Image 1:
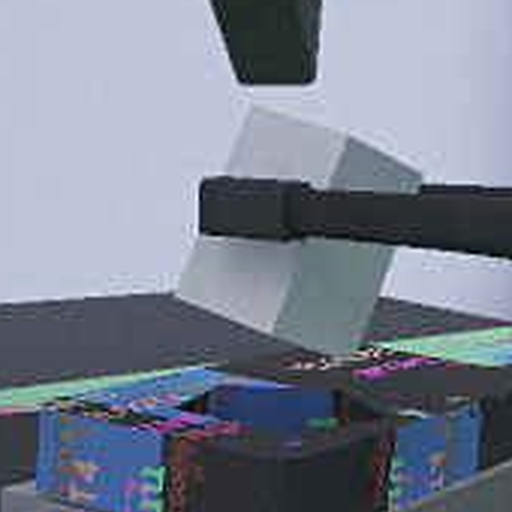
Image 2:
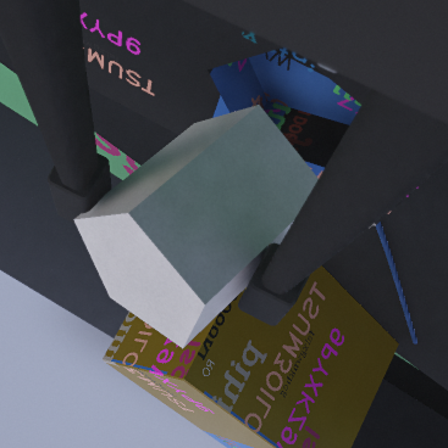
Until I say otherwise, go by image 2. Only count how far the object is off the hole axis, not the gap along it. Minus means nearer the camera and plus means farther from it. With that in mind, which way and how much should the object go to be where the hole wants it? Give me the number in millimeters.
-6.1 mm
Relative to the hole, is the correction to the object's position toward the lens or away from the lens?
Toward the lens
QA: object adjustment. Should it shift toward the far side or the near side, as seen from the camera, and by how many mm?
Near side, 6.1 mm
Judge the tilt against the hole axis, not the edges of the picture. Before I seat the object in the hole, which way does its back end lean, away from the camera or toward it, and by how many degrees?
Toward the camera, by 10.1 degrees.
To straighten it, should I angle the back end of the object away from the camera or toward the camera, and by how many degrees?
Away from the camera, 10.1 degrees
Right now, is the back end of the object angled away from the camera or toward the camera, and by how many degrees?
Toward the camera, 10.1 degrees
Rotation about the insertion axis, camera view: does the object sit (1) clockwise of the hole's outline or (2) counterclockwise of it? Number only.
2
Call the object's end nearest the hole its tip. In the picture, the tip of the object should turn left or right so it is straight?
left
